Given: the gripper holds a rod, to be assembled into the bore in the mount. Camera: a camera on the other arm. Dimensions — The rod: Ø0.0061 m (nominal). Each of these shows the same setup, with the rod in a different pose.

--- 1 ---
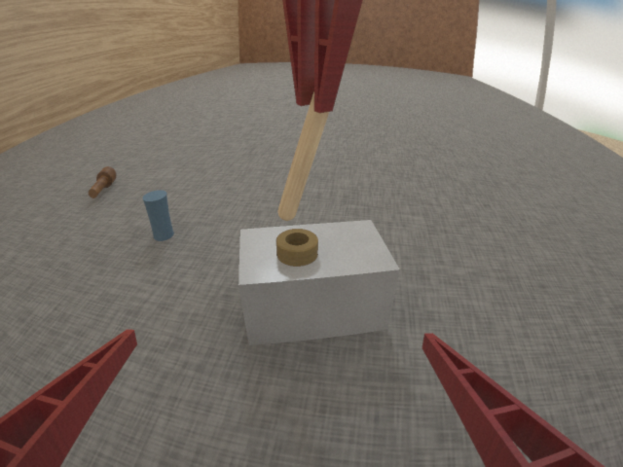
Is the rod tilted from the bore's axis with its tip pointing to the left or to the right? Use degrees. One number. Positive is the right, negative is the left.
-17

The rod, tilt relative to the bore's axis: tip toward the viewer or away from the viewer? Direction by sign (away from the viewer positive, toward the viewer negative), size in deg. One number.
-2

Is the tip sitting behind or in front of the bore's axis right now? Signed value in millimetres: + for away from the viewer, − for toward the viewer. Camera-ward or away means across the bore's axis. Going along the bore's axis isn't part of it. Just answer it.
1

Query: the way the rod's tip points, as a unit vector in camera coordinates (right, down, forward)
[-0.29, 0.83, 0.47]

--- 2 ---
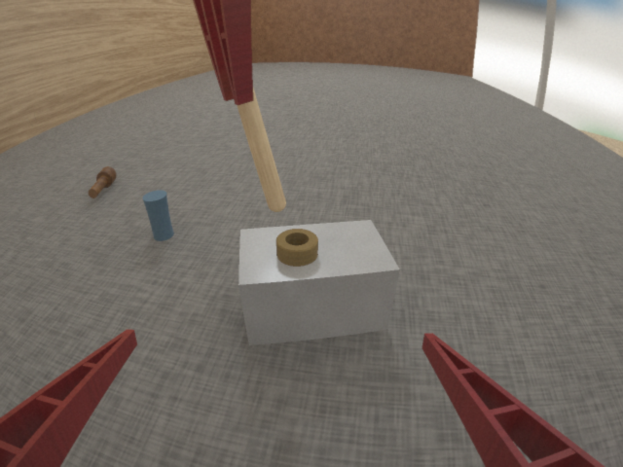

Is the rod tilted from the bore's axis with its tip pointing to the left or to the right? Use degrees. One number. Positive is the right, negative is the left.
13

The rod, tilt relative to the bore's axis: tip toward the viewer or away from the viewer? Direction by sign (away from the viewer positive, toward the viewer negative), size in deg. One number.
-1

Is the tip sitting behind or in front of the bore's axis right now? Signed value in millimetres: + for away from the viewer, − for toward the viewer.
1

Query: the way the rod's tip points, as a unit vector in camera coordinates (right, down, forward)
[0.22, 0.83, 0.51]

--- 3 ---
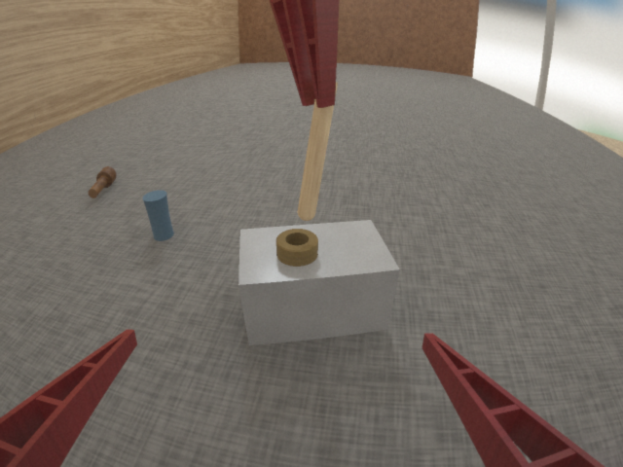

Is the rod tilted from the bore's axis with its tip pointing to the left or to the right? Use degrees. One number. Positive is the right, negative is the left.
-9

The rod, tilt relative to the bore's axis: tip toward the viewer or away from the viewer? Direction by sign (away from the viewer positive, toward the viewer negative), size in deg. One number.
-9

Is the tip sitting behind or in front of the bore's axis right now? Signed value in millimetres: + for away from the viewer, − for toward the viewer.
2

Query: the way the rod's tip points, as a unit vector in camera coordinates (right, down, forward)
[-0.16, 0.91, 0.38]

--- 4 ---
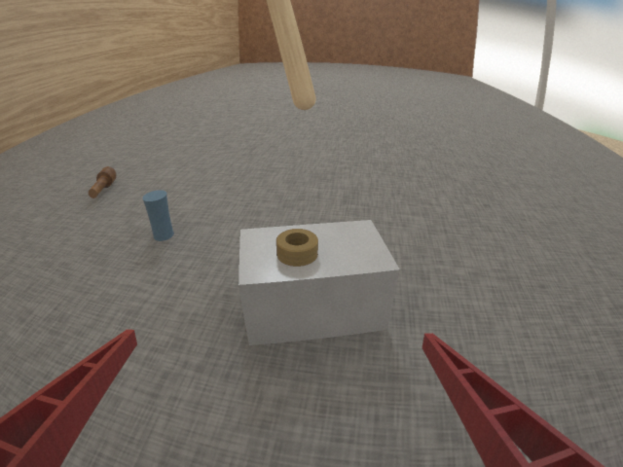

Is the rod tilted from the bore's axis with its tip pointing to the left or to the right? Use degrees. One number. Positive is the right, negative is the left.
14

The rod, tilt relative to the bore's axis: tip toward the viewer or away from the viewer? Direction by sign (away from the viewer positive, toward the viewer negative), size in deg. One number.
-14

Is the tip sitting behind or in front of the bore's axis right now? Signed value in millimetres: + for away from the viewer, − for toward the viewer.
-9

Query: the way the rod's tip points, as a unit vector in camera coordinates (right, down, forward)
[0.24, 0.92, 0.31]

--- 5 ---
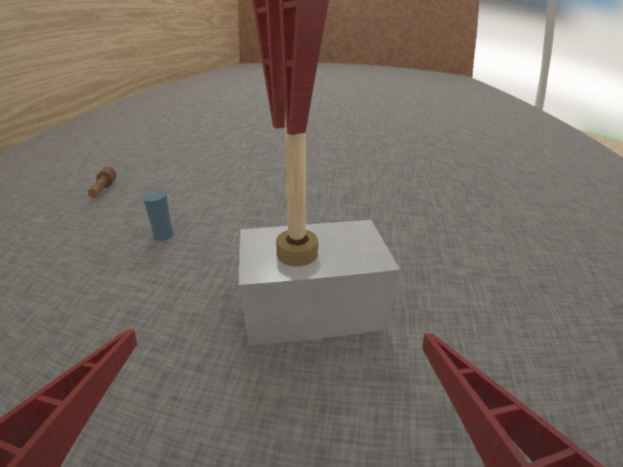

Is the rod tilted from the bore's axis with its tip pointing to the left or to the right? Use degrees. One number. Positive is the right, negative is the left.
0

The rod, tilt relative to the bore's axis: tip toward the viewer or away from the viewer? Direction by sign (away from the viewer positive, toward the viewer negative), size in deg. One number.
0

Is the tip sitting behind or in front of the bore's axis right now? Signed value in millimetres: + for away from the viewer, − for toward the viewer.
0

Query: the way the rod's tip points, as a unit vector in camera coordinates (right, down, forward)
[-0.01, 0.85, 0.53]
